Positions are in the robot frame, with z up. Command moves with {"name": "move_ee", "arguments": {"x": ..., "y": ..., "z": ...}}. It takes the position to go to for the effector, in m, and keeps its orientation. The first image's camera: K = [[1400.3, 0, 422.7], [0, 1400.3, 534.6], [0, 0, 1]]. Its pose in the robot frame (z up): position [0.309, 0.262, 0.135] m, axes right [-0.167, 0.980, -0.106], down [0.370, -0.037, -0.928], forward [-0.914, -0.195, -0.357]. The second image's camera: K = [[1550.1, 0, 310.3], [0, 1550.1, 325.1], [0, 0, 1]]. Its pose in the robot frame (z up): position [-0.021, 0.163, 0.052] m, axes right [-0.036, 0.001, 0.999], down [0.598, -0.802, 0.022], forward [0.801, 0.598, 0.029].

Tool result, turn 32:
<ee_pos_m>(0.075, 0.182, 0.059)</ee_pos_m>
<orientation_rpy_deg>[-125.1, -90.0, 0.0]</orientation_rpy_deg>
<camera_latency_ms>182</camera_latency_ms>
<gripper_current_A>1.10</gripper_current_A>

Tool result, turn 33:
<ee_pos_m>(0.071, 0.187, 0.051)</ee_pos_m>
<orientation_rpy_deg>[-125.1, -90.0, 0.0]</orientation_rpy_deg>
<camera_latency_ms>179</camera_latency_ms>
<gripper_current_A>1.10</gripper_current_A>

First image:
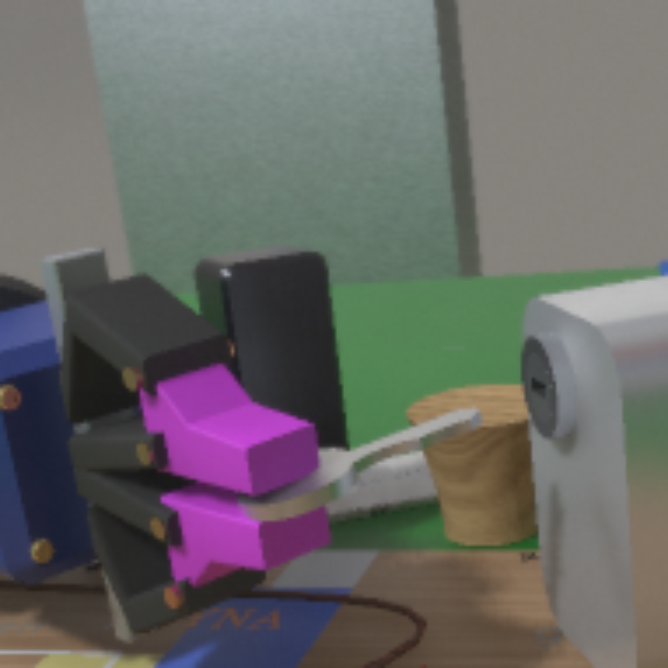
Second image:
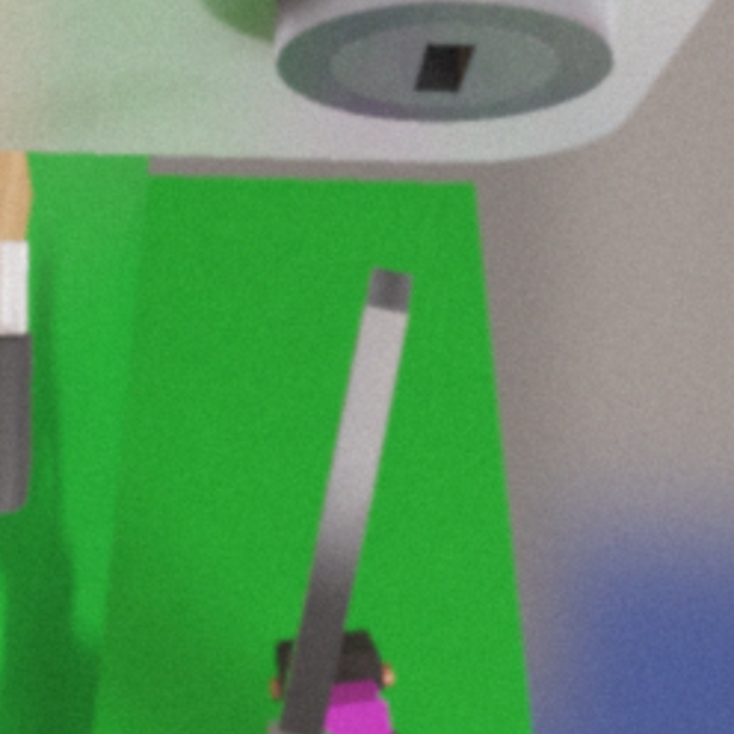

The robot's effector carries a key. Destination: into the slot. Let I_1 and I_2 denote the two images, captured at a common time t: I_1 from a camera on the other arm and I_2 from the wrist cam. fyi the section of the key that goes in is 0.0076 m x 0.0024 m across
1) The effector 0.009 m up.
{"name": "move_ee", "arguments": {"x": 0.071, "y": 0.187, "z": 0.060}}
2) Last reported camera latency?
179 ms
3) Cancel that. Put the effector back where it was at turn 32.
{"name": "move_ee", "arguments": {"x": 0.075, "y": 0.182, "z": 0.059}}
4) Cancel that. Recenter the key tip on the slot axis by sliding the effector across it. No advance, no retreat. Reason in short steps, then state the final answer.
Now at (0.071, 0.187, 0.051)
Move by (-0.001, 0.000, 0.003)
x: 0.071 - 0.001 = 0.070
y: 0.187 + 0.000 = 0.187
z: 0.051 + 0.003 = 0.054
=> {"name": "move_ee", "arguments": {"x": 0.070, "y": 0.187, "z": 0.054}}
